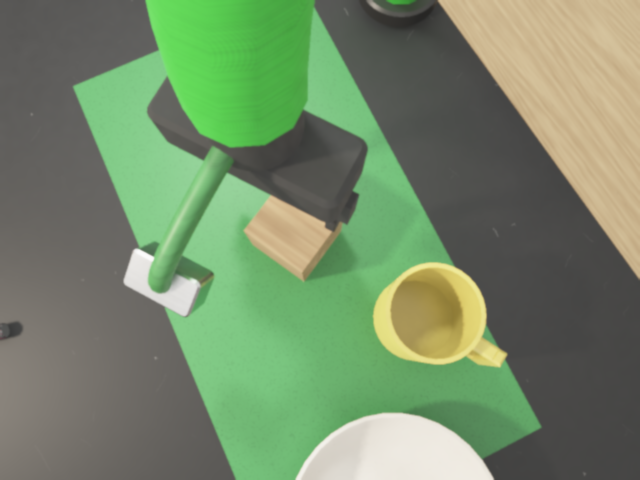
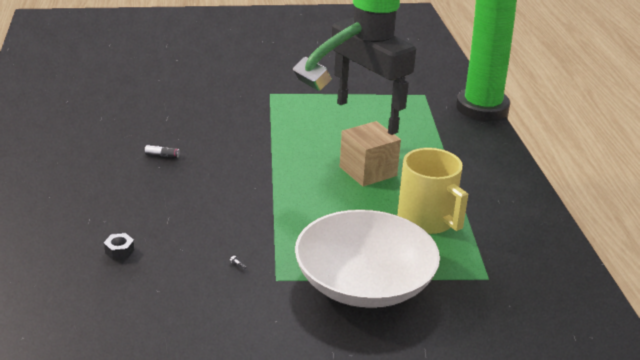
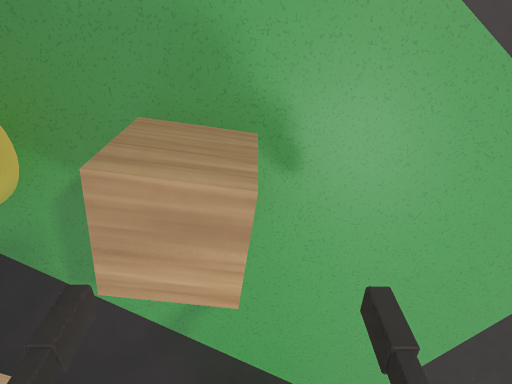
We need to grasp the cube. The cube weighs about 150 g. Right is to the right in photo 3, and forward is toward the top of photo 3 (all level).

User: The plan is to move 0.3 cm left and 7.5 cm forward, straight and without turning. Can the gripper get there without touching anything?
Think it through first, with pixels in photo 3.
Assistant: Path of the gripper's tip: (229, 298) to (205, 98)
Height above the table: 7.6 cm to 7.6 cm
Nothing is in the way.
Answer: Yes
